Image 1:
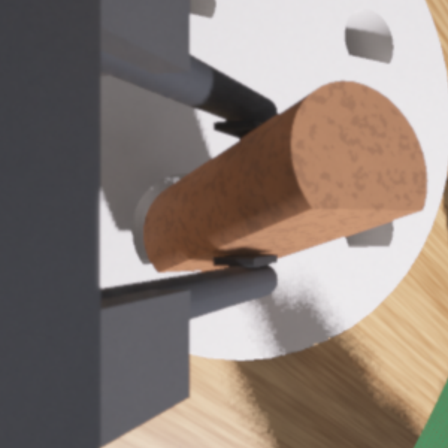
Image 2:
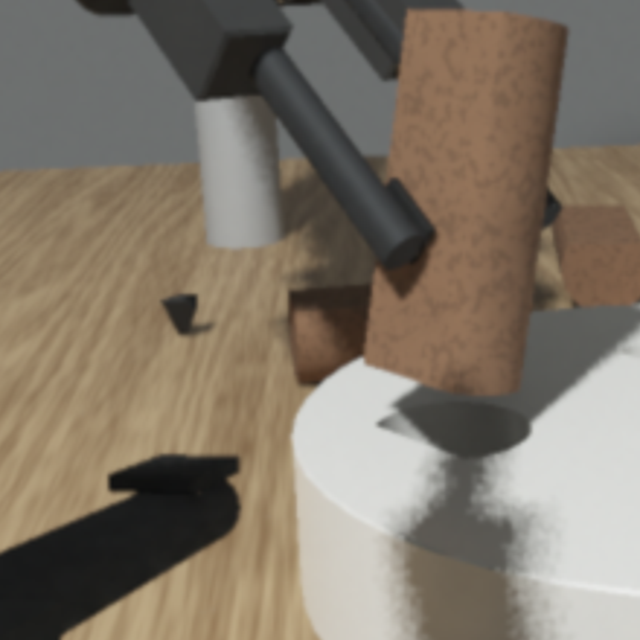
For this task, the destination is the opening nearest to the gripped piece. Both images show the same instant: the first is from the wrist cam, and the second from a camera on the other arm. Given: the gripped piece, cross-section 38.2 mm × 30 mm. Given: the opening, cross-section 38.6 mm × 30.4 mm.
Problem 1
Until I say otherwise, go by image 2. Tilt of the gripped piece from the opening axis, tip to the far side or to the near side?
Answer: near side

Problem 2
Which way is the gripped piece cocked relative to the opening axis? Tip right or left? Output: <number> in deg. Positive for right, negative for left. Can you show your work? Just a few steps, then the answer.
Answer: Tip at [440, 377]
50 mm back along its center line: [467, 167]
If it were straight, that would be at [434, 168]
The difference has a component of 33.9 px right
At about 4.34 px/mm, that's 33.9 / 4.34 = 7.8 mm
Its tail end leans asin(7.8 / 50) = 9° that way, so its tip points left
Answer: -9
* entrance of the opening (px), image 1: [189, 230]
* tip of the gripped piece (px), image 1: [203, 237]
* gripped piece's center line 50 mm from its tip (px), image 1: [284, 199]
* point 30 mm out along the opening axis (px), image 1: [231, 230]
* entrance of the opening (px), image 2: [452, 429]
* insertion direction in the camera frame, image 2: [0.02, 0.97, 0.23]
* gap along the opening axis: 13.4 mm
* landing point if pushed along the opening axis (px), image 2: [441, 430]
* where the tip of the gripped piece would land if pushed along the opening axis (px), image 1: [186, 236]
